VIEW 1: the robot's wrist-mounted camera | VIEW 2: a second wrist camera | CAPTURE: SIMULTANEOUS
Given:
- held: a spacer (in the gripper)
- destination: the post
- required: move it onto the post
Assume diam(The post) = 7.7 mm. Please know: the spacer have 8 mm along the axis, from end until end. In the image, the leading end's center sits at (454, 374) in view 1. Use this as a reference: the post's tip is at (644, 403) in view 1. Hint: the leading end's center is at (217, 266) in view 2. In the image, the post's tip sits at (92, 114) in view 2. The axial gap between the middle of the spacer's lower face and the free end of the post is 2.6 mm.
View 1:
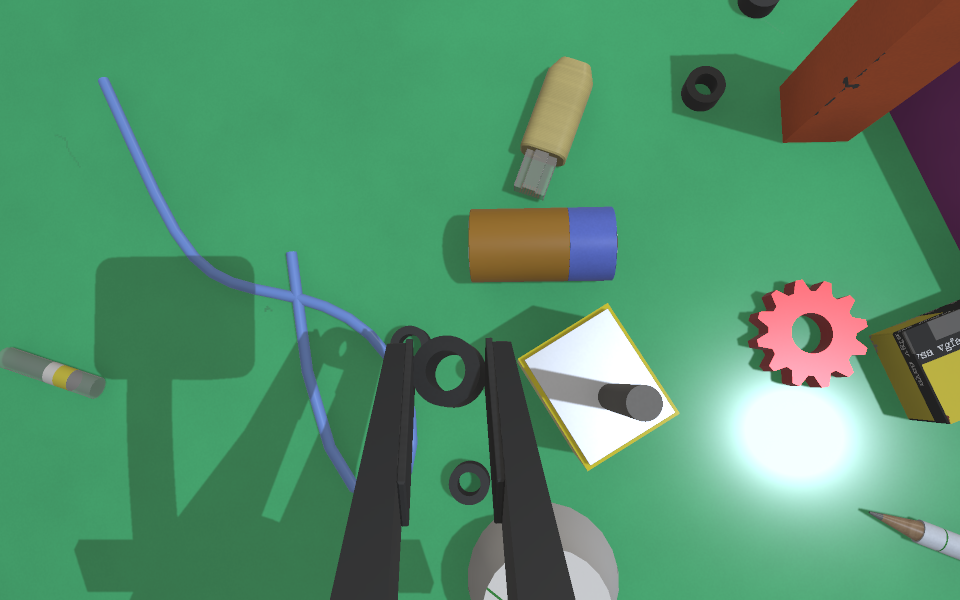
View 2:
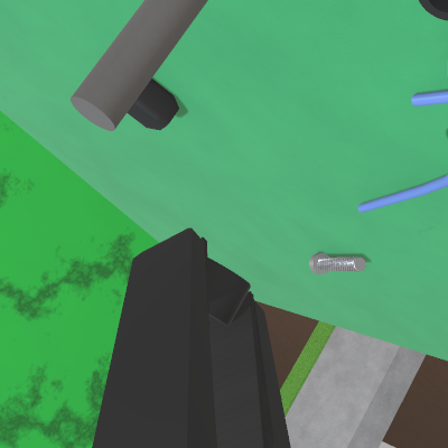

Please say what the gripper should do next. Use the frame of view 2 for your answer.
Swing the spacer's rear end 3° left and 7° closer to the camera, pivoting on its leading end. Shift the spacer 30.6 mm left and 26.9 mm closer to the camera. Then slide it straight on.
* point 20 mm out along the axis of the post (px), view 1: (665, 407)
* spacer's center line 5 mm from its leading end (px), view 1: (449, 372)
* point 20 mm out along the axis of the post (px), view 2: (10, 225)
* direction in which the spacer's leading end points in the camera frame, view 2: [0.49, -0.86, 0.16]
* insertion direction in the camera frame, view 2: [0.51, -0.81, 0.28]
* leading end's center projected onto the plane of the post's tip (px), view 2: (225, 254)
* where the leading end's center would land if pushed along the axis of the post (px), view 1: (455, 374)
